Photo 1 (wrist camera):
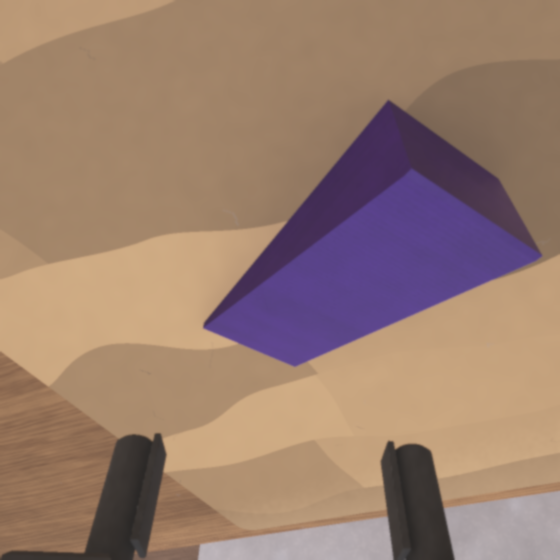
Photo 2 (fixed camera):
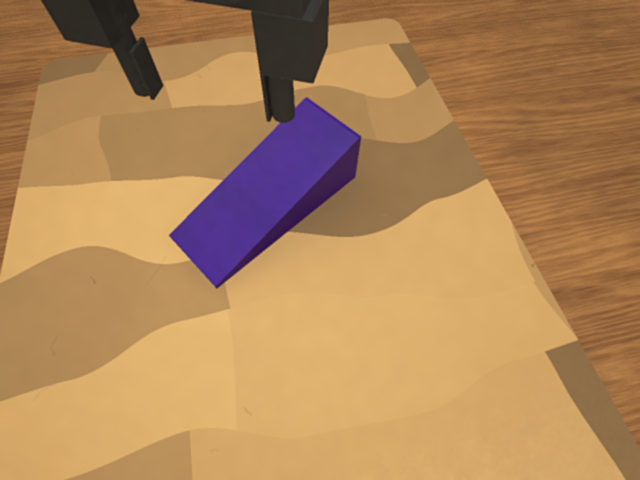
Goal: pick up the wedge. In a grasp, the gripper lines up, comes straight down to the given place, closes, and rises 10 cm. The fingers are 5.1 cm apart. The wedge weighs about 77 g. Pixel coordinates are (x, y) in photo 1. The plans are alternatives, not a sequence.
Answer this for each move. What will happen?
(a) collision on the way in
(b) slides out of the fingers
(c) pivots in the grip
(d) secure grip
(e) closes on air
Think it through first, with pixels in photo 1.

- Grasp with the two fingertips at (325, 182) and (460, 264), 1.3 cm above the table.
Way in: clear.
The fingers overlap it by 1.7 cm from their tips.
Width at the pads: 4.1 cm
Once gripped, the pads press on it head-on.
Weight: about 77 g
Center of mass: (362, 255), 1.5 cm horizontally from the middle of where it's gripped
The pads can hold that.
Answer: d

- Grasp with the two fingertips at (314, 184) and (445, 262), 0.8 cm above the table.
Way in: clear.
The fingers overlap it by 2.0 cm from their tips.
Width at the pads: 4.1 cm
Once gripped, the pads press on it head-on.
Weight: about 77 g
Center of mass: (362, 255), 1.0 cm horizontally from the middle of where it's gripped
The pads can hold that.
Answer: d

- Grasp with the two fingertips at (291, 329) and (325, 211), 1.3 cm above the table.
Way in: a finger hits the wedge at (345, 218).
Answer: a

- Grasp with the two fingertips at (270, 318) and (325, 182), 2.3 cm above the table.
Way in: clear.
The fingers overlap it by 0.3 cm from their tips.
They meet a corner or a slope.
That's too steep for friction to hold.
Answer: b

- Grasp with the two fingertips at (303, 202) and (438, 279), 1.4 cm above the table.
Way in: clear.
The fingers overlap it by 1.3 cm from their tips.
Width at the pads: 4.1 cm
Once gripped, the pads press on it head-on.
Weight: about 77 g
Center of mass: (362, 255), 0.7 cm horizontally from the middle of where it's gripped
The pads can hold that.
Answer: d
